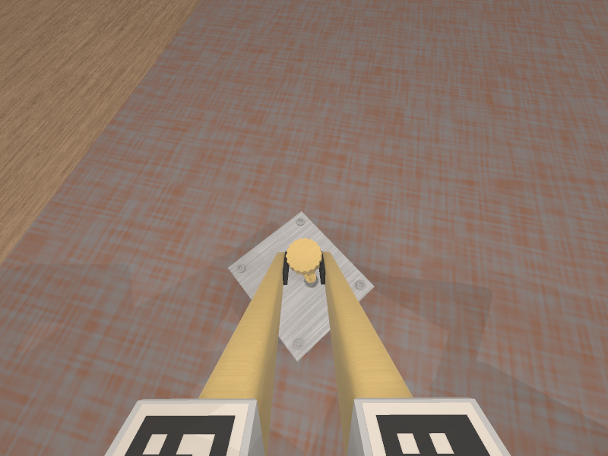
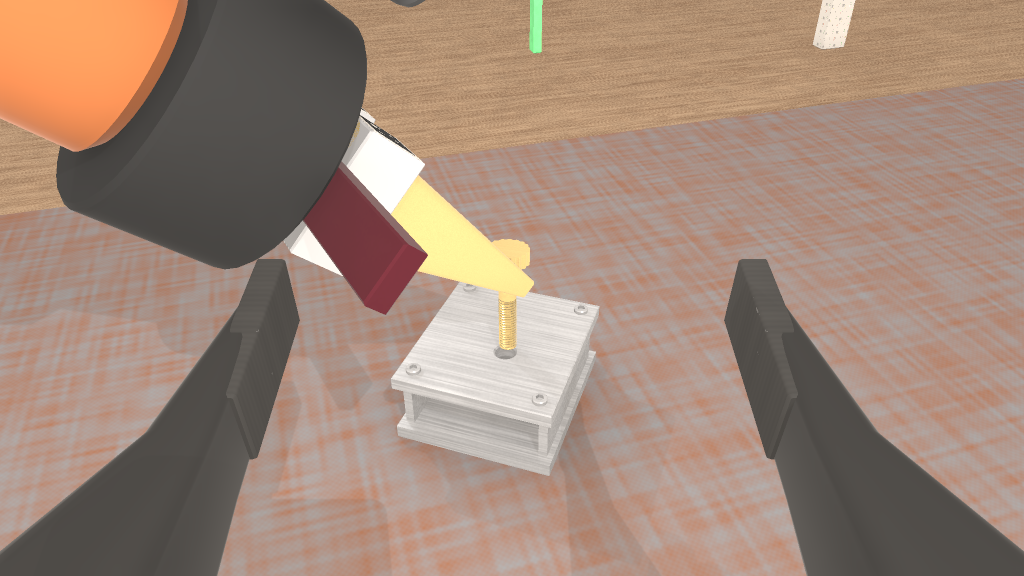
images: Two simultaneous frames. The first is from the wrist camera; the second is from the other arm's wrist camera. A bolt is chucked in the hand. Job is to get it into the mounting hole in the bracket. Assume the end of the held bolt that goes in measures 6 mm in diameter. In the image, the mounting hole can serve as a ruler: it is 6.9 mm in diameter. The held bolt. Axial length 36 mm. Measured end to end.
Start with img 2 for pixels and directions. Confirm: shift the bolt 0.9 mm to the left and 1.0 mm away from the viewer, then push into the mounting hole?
Not yet. That move goes the wrong way. Swing the bolt's upper end 7° toward the viewer, pivoting on its leading end. Shift the bolt 0.9 mm to the left and 1.0 mm toward the viewer. Then slide it straight in.
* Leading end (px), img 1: [310, 277]
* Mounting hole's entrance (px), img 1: [311, 280]
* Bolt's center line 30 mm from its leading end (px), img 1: [305, 259]
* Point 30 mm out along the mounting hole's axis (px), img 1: [313, 267]
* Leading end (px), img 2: [507, 345]
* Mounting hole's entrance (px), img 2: [505, 351]
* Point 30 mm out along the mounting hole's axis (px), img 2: [504, 278]
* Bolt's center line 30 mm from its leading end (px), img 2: [507, 266]
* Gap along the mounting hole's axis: 1.8 mm
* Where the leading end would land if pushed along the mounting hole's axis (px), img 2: [507, 349]
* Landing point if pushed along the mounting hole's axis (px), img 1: [310, 278]
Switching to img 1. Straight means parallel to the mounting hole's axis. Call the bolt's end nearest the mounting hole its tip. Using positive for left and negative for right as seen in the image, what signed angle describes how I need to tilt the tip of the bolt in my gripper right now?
6°
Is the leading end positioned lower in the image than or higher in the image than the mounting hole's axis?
Higher
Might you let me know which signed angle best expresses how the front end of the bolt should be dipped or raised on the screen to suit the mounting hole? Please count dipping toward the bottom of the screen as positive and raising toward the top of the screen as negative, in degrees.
-3°
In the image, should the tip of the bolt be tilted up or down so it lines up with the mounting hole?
up
